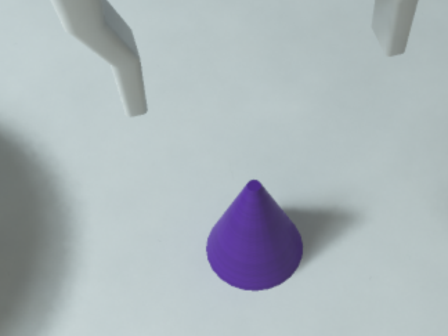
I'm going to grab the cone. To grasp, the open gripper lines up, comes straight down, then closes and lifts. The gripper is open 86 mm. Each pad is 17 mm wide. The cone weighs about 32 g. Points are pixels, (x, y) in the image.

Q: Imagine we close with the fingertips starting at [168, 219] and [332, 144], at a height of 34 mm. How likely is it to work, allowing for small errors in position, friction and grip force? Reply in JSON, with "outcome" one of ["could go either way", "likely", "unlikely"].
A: {"outcome": "unlikely"}
